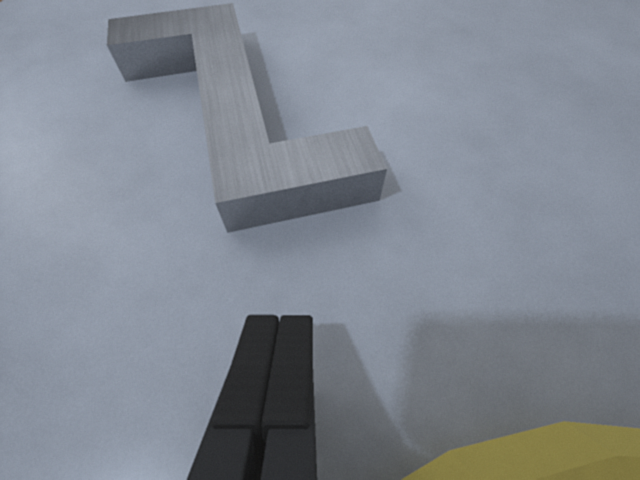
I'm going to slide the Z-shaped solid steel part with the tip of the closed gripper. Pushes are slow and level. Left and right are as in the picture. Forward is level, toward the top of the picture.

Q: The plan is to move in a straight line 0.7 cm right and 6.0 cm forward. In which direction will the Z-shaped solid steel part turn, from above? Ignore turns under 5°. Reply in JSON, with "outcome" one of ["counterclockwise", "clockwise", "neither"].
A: {"outcome": "counterclockwise"}
